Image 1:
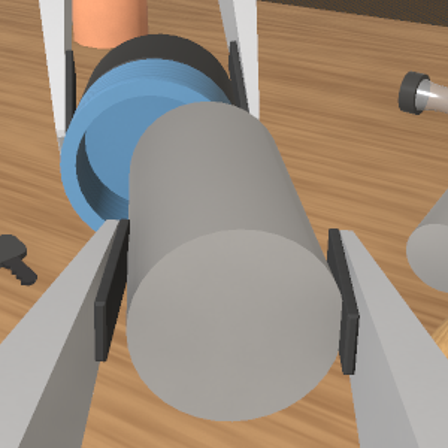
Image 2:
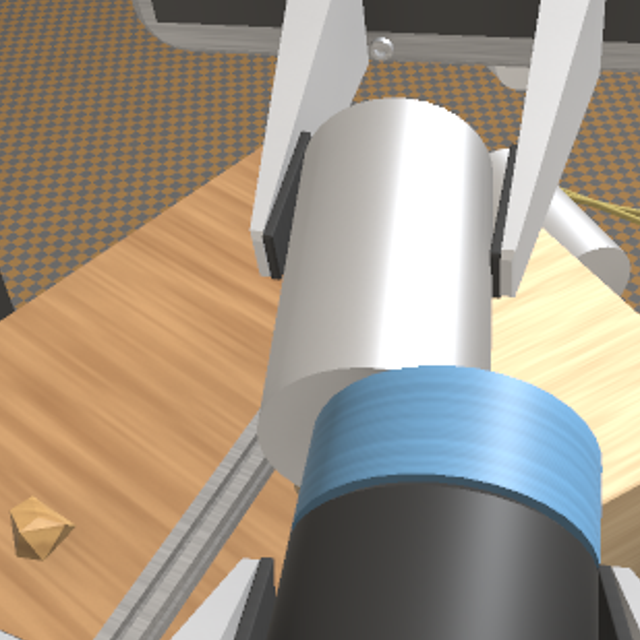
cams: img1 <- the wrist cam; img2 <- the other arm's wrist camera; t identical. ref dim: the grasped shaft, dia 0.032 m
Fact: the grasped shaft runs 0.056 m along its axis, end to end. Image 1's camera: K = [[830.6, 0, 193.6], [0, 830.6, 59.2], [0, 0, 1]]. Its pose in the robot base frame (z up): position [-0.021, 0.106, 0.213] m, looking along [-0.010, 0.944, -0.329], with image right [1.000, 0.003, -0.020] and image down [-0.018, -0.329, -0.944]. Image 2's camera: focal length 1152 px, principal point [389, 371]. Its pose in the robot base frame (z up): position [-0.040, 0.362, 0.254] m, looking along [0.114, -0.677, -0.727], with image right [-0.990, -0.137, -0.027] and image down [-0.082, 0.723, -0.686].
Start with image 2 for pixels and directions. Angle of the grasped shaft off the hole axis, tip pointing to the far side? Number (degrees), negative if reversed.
-0.6
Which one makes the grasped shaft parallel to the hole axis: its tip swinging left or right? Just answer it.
Left
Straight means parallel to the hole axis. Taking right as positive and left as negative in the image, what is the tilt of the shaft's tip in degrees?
4.0°
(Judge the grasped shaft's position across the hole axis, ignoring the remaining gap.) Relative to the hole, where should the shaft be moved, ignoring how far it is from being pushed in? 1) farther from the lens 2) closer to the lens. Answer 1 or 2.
2
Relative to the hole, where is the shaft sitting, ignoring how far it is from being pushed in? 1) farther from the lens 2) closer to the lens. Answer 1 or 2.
1
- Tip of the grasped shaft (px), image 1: [205, 173]
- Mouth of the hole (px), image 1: [151, 167]
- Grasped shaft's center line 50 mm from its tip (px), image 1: [232, 306]
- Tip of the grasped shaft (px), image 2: [373, 442]
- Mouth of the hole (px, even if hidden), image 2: [455, 459]
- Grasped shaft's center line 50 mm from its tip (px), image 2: [395, 199]
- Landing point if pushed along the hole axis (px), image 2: [370, 454]
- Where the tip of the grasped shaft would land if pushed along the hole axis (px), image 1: [205, 169]
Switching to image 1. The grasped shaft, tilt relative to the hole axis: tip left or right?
Left
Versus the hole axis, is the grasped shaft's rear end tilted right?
Yes
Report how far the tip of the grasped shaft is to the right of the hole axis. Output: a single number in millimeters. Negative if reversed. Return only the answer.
+11
